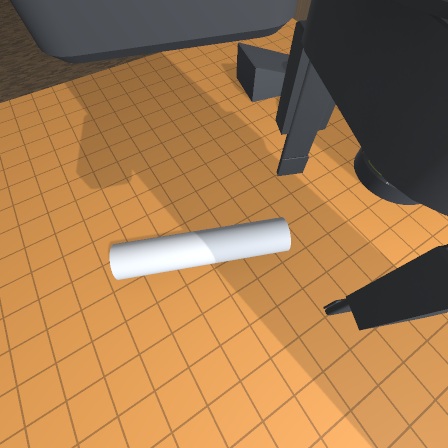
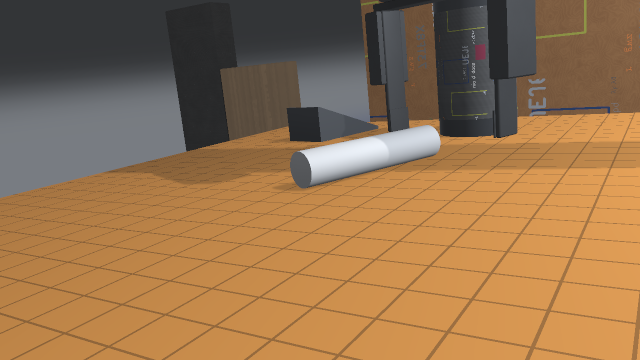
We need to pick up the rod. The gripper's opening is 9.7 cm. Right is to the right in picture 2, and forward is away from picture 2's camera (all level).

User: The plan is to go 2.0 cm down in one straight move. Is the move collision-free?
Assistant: No
